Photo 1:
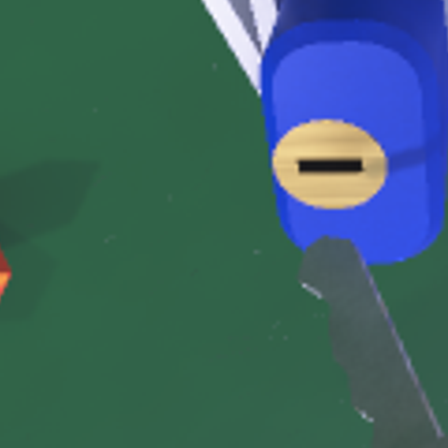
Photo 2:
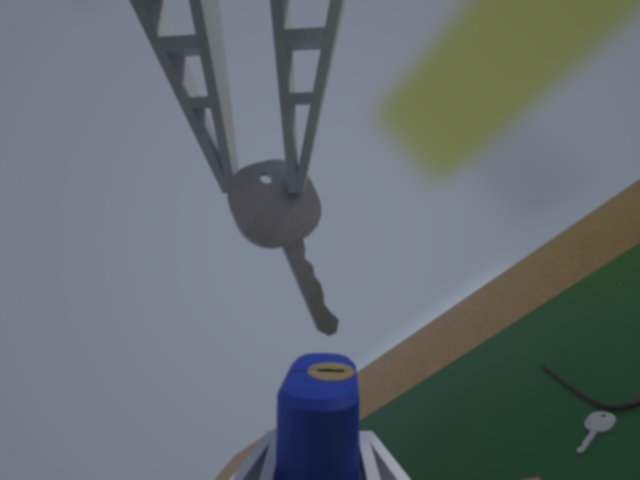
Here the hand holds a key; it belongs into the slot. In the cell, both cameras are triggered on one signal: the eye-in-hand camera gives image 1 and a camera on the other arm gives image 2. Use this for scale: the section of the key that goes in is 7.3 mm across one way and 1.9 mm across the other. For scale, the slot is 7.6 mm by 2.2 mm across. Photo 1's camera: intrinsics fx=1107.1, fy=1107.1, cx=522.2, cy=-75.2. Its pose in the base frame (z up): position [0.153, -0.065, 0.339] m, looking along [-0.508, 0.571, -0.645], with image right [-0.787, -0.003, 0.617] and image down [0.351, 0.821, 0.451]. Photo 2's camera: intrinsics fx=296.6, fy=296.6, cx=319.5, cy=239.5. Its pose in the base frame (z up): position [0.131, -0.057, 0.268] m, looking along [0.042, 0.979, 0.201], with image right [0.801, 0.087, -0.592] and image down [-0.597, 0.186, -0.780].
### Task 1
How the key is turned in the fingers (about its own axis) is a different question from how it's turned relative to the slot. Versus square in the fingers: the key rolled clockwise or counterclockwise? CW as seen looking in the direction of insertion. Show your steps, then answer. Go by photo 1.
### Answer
Across its tip, its midline runs from [311, 251] to [327, 240]
Square in the fingers, that would run from [309, 249] to [329, 242]
So it's rolled about 25° counterclockwise
Answer: Counterclockwise
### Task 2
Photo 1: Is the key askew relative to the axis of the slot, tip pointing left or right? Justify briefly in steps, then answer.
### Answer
Tip at [319, 245]
20 mm back along its center line: [376, 384]
If it were straight, that would be at [288, 397]
The difference has a component of 84.5 px right
At about 10.43 px/mm, that's 84.5 / 10.43 = 8.1 mm
Its tail end leans asin(8.1 / 20) = 24° that way, so its tip points left
Answer: Left
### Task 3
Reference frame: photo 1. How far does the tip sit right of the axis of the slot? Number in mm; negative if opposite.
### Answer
0.7
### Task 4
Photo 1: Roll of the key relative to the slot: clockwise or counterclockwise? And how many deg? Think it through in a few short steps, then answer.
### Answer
Across its tip, its midline runs from [311, 251] to [327, 240]
Matched to the slot, that would run from [309, 248] to [329, 242]
So it's rolled about 25° counterclockwise
Answer: 25° counterclockwise
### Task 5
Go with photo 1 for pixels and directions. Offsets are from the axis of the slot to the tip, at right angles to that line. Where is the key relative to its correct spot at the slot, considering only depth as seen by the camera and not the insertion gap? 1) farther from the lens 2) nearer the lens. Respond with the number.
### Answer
1
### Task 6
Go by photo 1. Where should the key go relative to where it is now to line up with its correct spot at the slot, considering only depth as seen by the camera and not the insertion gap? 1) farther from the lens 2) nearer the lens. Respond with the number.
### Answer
2
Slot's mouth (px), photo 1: [330, 165]
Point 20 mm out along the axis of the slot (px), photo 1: [302, 295]
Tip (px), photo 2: [332, 334]
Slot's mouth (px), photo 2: [331, 370]
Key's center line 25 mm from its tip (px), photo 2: [299, 257]
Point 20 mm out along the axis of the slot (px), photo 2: [331, 299]
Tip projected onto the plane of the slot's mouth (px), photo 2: [332, 366]
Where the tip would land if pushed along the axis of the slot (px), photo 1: [331, 189]
